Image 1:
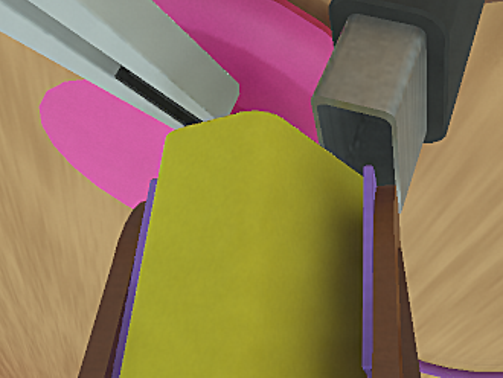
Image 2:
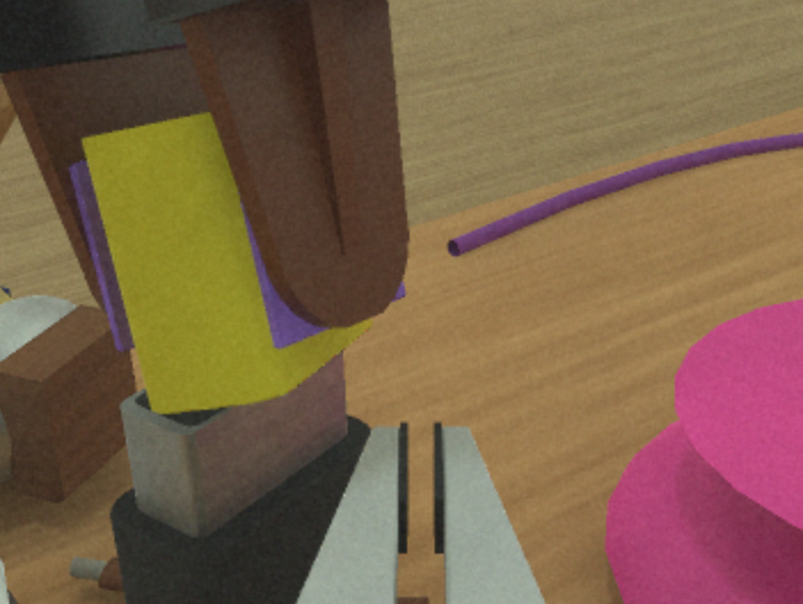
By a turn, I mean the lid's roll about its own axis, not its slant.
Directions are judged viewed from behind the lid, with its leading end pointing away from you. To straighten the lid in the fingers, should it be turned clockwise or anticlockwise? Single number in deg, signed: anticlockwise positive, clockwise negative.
-22
